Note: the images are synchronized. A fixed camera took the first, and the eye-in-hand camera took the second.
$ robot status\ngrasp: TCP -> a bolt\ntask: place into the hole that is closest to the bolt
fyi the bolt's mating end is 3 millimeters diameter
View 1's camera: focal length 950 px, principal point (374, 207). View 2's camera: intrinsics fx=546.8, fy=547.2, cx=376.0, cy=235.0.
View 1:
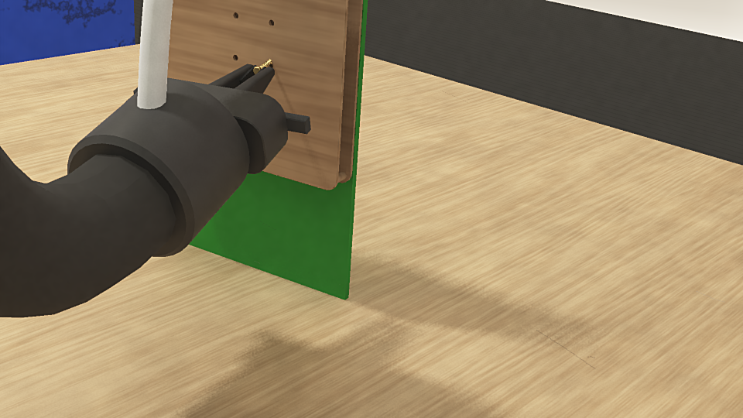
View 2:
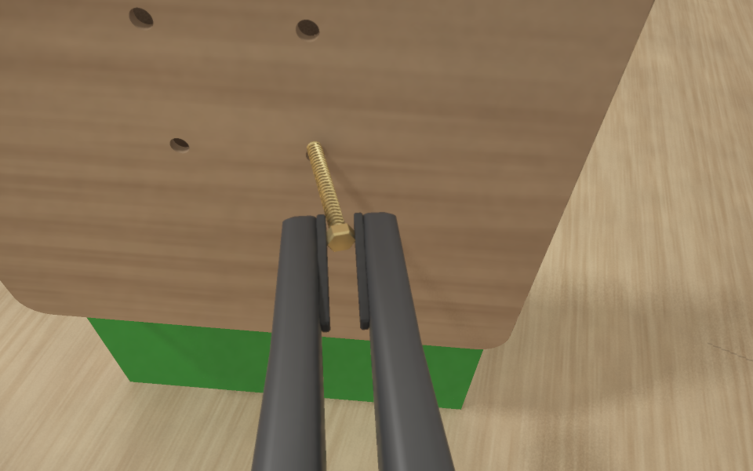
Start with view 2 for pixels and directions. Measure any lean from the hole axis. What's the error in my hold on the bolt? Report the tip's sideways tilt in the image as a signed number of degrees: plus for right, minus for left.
-18.4°

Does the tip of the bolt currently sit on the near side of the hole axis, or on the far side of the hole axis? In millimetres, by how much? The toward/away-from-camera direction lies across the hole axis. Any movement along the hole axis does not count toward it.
3 mm to the near side

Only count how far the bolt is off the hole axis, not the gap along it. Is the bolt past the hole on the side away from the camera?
No

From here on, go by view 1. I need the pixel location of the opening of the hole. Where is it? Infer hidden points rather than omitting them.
(270, 66)

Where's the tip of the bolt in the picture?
(269, 61)

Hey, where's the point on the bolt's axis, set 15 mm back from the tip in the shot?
(262, 67)

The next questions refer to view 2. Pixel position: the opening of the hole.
(315, 156)

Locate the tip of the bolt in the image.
(314, 146)

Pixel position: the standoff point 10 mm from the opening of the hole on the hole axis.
(307, 191)

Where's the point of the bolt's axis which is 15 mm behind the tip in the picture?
(329, 200)

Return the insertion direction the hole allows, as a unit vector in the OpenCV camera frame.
[0.07, -0.75, 0.65]

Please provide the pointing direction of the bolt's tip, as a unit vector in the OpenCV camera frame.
[-0.26, -0.74, 0.63]

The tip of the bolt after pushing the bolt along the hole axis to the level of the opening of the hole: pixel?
(314, 144)

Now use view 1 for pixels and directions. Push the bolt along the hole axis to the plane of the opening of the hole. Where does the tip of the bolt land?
(270, 61)

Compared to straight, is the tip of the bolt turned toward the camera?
No
